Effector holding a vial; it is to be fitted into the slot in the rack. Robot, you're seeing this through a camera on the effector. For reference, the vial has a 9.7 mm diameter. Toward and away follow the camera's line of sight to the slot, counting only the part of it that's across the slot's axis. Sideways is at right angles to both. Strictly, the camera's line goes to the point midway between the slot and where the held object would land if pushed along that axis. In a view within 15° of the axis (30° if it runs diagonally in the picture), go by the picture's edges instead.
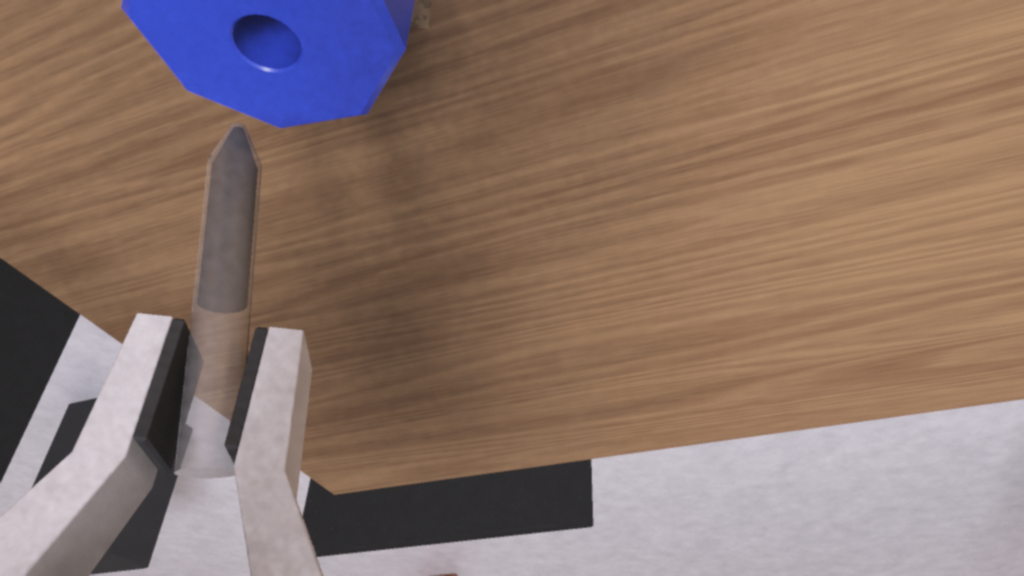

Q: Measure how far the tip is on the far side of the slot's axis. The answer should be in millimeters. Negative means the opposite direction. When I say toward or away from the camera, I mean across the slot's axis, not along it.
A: 5.4
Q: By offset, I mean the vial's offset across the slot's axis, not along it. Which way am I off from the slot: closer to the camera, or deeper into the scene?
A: Deeper into the scene.
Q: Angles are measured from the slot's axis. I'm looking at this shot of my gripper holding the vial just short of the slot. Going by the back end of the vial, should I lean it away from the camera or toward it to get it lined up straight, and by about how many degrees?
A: Toward the camera, 6°
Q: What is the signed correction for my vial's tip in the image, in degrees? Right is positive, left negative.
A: 10°
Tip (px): (238, 125)
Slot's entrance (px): (266, 44)
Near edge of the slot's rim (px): (274, 20)
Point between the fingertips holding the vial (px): (229, 343)
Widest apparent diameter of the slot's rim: 72 px
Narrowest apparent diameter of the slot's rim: 49 px
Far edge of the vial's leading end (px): (237, 129)
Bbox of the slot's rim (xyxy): [232, 16, 300, 70]
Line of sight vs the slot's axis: 43°
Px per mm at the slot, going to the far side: 3.7
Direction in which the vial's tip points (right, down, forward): [-0.06, -0.92, 0.38]
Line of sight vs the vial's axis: 56°
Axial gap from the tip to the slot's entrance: 18.1 mm
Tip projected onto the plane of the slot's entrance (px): (259, 62)
